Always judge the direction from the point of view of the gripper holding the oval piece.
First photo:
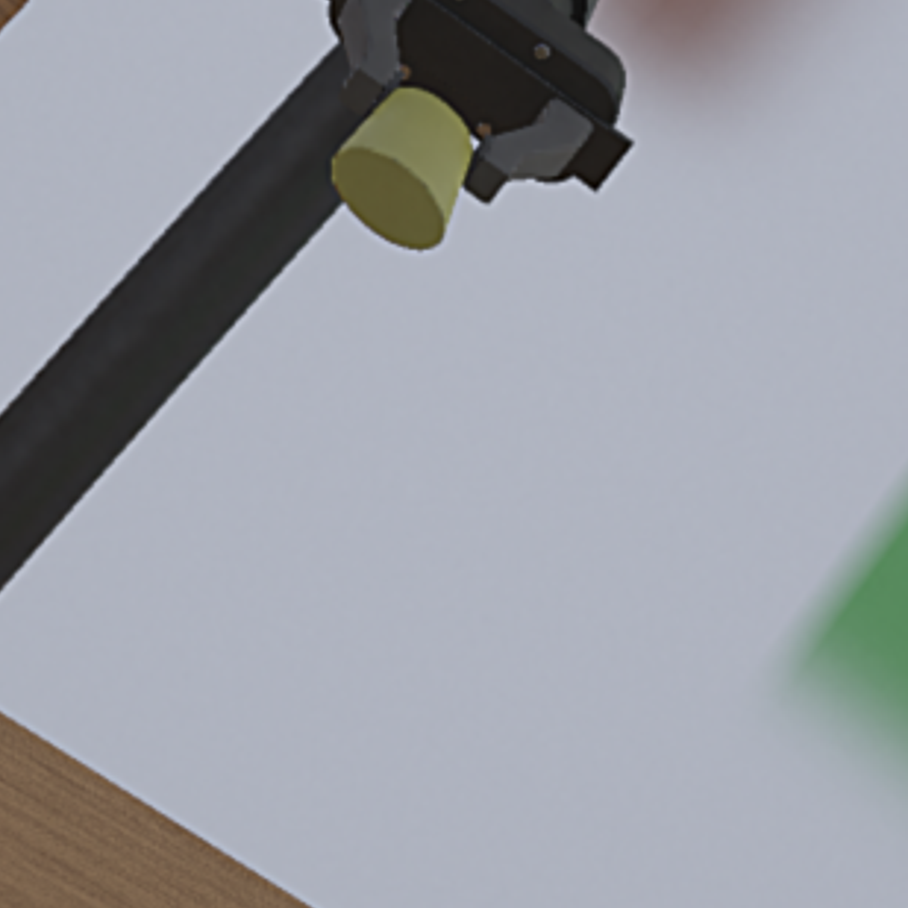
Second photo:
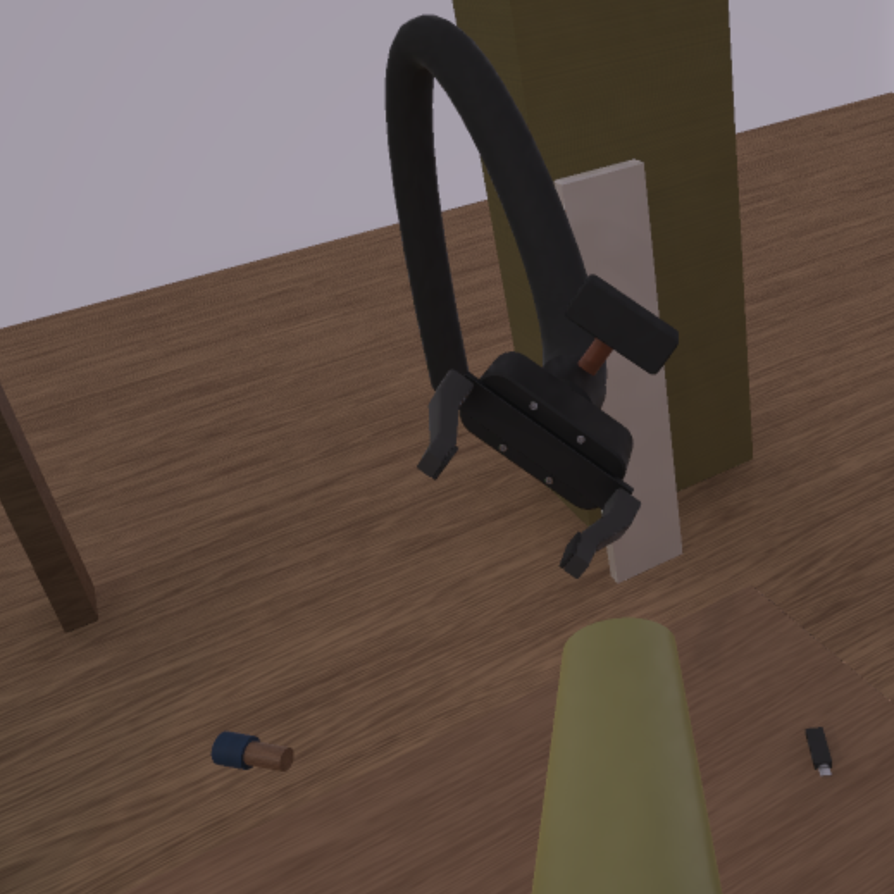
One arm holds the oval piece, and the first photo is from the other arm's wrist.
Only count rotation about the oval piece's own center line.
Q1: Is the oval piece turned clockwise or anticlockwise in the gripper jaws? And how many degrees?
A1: anticlockwise, 6°
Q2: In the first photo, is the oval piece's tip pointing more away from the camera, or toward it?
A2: toward
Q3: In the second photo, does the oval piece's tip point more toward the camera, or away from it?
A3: away
